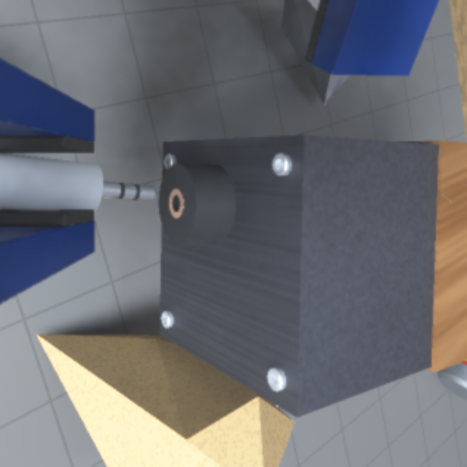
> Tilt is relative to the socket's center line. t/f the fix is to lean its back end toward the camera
false
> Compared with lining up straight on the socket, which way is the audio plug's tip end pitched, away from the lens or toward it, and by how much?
Away from the lens, 3°
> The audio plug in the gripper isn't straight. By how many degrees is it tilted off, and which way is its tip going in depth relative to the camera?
3°, tip away from the camera
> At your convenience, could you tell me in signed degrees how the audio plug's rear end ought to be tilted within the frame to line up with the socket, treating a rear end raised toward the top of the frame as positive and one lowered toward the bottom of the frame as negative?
-5°
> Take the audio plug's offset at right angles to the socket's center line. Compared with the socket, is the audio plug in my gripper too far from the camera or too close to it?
It's too far from the camera.
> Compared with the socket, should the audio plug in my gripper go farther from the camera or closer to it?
It should go closer to the camera.
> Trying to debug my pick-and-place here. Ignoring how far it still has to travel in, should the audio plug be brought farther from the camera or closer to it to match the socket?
Closer
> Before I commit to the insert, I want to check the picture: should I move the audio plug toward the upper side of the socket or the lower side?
Move it toward the lower side in the picture.
